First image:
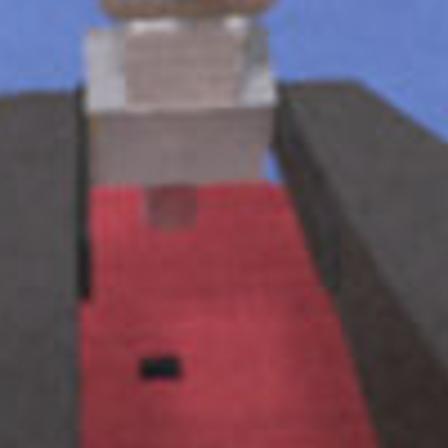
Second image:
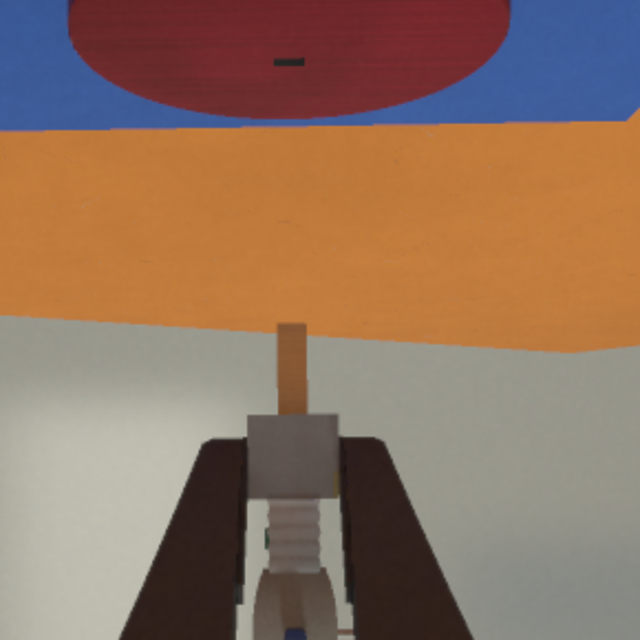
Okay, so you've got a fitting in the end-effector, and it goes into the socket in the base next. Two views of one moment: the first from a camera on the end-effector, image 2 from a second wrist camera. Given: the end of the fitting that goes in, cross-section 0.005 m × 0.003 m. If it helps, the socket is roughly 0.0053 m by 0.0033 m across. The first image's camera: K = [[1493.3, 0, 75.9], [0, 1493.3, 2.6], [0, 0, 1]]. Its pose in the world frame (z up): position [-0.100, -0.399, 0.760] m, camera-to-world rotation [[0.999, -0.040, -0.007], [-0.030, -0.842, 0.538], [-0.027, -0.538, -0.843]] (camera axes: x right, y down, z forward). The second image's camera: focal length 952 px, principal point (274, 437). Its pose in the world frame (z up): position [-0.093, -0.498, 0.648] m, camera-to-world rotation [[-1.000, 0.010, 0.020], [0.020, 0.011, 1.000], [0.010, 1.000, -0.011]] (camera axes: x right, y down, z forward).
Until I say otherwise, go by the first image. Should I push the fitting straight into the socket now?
Yes. It's lined up and straight, so slide it straight in.
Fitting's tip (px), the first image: (170, 216)
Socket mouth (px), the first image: (160, 368)
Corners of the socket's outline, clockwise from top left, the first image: (138, 355), (181, 354), (183, 380), (139, 382)
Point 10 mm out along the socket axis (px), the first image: (162, 339)
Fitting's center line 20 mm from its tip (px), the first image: (175, 118)
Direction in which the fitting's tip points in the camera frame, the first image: [0.03, 0.54, 0.84]
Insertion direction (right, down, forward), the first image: [0.03, 0.54, 0.84]
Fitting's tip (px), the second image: (291, 324)
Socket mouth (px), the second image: (288, 62)
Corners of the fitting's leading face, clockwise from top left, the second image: (276, 323), (306, 323), (306, 325), (277, 325)
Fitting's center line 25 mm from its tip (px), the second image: (293, 473)
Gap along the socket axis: 44.2 mm
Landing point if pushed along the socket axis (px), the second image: (289, 62)
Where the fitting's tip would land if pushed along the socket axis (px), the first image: (160, 368)
